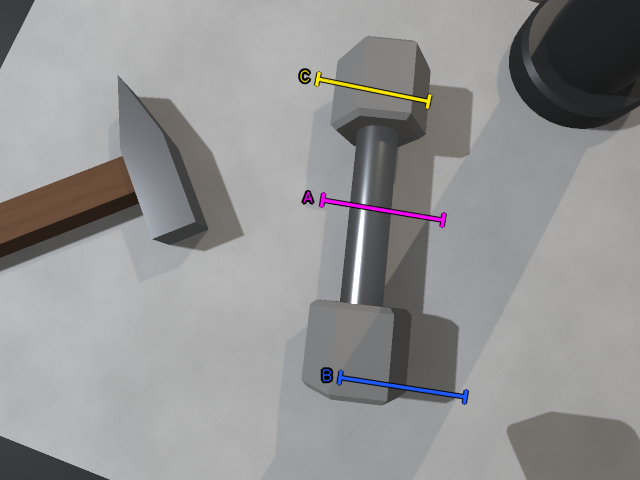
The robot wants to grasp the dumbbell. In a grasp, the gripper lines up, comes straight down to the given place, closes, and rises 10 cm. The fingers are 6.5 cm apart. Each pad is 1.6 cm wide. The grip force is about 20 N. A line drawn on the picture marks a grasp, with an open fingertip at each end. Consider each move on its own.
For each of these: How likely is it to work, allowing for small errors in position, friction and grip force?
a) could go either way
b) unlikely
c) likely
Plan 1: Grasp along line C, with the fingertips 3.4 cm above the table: b
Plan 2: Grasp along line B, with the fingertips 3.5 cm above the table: b
